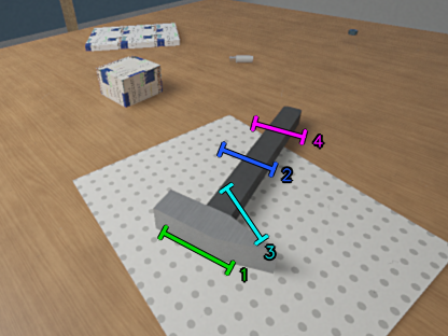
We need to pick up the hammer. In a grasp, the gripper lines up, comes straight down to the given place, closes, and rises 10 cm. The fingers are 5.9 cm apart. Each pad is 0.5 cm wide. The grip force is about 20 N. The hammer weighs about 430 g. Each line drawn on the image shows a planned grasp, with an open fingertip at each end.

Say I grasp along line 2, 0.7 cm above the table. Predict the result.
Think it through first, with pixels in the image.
Open fingertips: [221, 149] and [273, 169]
Way in: clear.
The fingers overlap it by 1.1 cm from their tips.
Width at the pads: 2.3 cm
Once gripped, the pads press on it about 10° from head-on.
Weight: about 430 g
Center of mass: [212, 217], 9.0 cm horizontally from the middle of where it's gripped
That's more twist than the pads can resist.
Answer: It swings in the fingers, since they grip too far from its center of mass.
